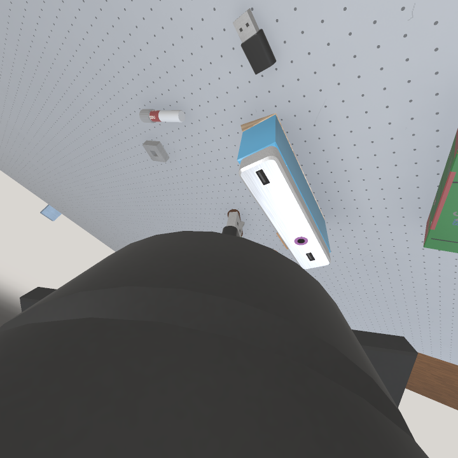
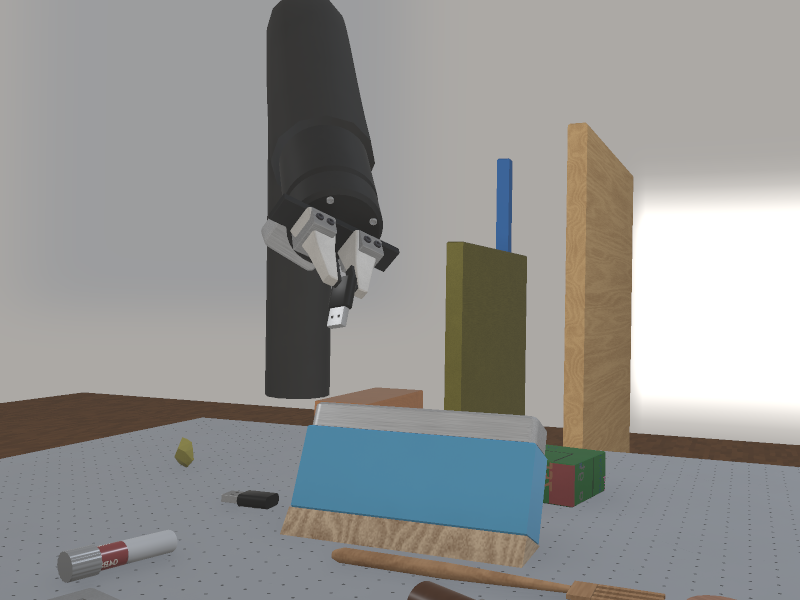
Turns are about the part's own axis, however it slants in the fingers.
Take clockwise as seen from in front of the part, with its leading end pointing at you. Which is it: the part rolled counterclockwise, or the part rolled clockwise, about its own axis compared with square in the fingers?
Clockwise

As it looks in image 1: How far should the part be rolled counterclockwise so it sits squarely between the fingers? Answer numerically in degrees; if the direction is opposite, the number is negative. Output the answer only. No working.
-16

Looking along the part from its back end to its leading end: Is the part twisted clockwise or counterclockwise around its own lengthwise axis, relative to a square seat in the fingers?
Counterclockwise

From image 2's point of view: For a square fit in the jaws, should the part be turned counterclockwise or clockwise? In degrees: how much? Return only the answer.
Counterclockwise, 16 degrees
